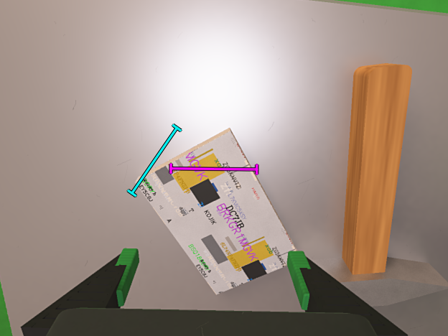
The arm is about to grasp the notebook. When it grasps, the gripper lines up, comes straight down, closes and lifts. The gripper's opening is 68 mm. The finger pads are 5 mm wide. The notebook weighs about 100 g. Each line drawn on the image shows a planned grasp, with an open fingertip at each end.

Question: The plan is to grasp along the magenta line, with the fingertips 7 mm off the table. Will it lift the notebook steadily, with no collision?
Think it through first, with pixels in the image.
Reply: Open fingertips: [170, 168] and [256, 169]
Way in: a finger hits the notebook at [162, 174].
Answer: No.
